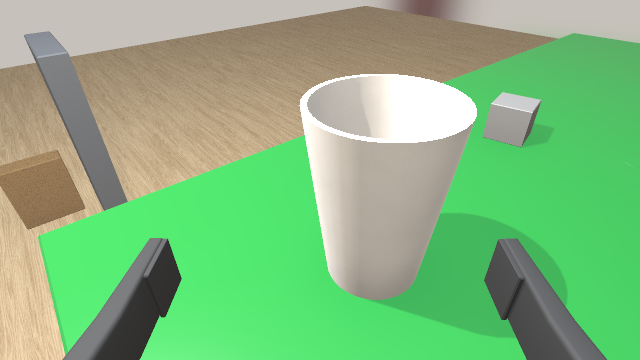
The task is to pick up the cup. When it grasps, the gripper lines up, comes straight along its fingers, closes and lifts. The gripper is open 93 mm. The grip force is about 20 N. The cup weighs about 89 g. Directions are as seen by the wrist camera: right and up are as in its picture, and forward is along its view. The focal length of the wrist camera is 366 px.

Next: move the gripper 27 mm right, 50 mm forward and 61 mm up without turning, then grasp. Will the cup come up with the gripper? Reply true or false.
false

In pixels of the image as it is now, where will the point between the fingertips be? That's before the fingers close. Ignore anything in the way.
(390, 92)

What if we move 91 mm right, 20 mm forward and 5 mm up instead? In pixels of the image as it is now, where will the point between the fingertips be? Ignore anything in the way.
(589, 232)

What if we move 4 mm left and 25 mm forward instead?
(319, 244)
